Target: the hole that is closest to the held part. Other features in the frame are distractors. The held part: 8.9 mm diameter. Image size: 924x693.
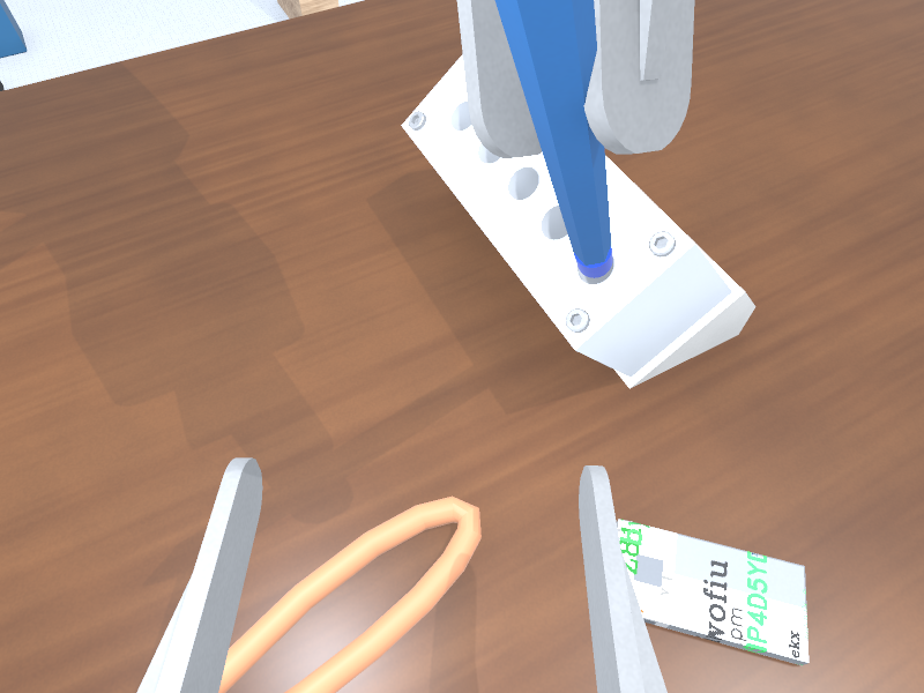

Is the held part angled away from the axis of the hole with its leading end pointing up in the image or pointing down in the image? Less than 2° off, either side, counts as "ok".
Up

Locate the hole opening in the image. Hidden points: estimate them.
(594, 265)

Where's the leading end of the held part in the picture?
(594, 261)

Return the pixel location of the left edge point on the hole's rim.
(576, 268)

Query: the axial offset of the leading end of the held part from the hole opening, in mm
3.9 mm

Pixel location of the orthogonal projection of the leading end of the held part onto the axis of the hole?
(588, 260)

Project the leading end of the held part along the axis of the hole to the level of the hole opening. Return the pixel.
(600, 266)
